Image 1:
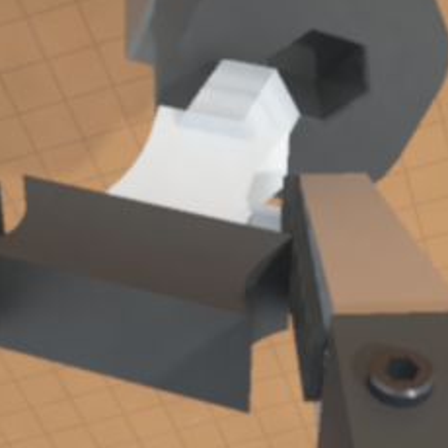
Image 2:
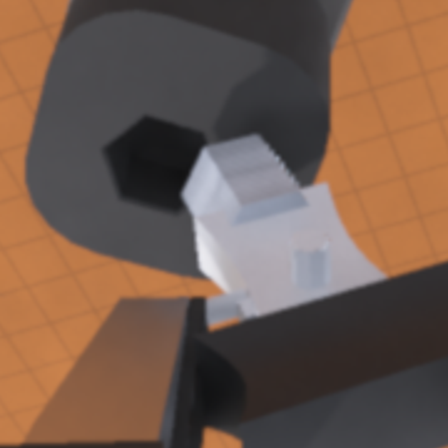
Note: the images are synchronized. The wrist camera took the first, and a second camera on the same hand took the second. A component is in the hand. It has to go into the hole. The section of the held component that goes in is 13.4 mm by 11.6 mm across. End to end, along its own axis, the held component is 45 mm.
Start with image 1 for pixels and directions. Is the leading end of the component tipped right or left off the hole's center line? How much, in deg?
Right, 22°

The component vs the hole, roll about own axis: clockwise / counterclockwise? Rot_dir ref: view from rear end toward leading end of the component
Counterclockwise

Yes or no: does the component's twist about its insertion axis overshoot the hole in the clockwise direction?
No

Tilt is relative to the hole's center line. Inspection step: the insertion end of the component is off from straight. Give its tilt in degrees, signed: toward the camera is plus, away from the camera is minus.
-7°

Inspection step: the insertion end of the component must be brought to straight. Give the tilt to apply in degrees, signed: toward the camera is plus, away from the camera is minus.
7°
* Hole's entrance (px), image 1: (317, 77)
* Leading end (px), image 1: (249, 102)
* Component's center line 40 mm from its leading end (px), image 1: (124, 300)
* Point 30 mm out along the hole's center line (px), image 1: (350, 230)
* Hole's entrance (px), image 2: (161, 166)
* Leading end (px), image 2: (234, 179)
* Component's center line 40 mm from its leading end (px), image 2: (371, 391)
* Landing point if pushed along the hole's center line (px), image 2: (235, 160)
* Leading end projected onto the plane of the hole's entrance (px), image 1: (246, 83)
